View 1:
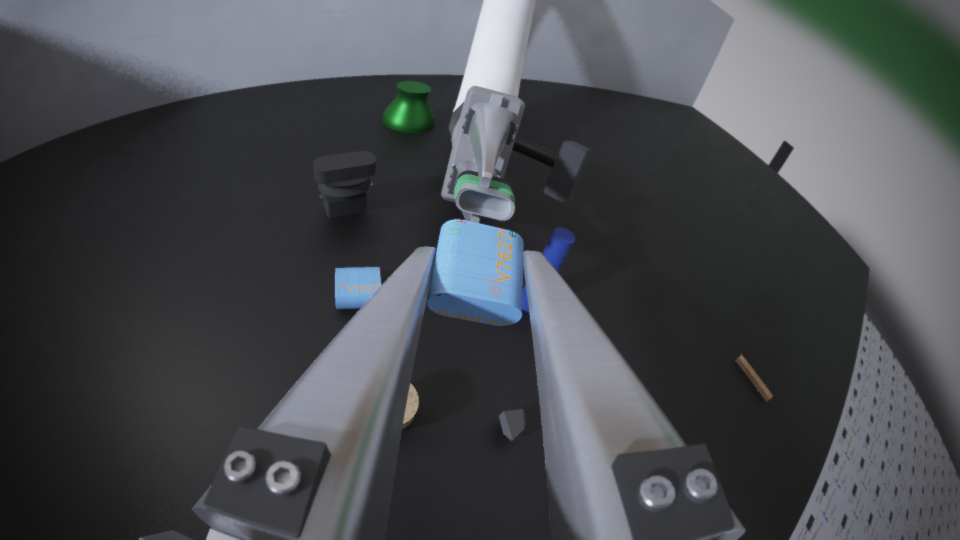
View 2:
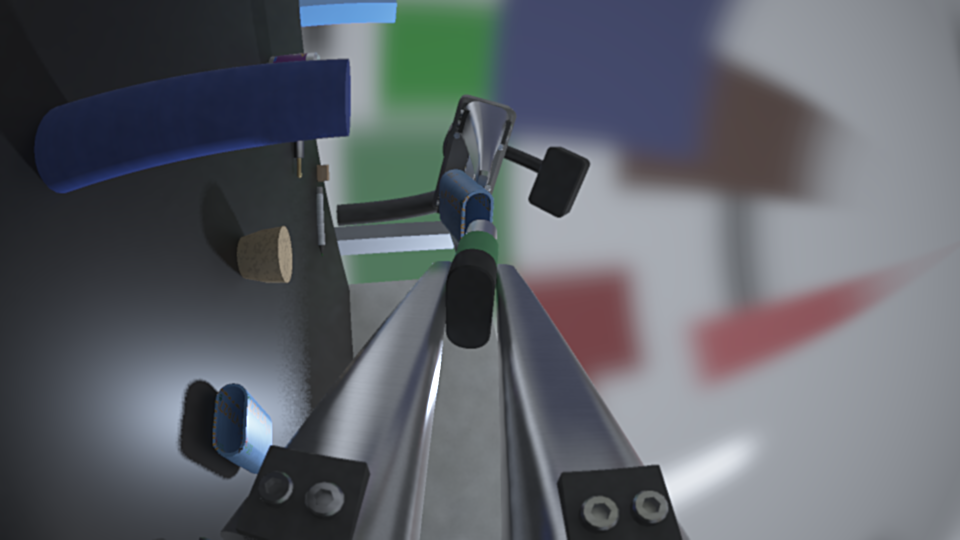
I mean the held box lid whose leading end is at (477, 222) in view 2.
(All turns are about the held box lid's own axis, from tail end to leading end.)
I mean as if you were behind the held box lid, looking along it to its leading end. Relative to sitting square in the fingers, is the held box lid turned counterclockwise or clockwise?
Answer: Clockwise

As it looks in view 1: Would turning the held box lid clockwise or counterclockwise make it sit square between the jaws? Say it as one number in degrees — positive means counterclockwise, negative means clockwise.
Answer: +12.6
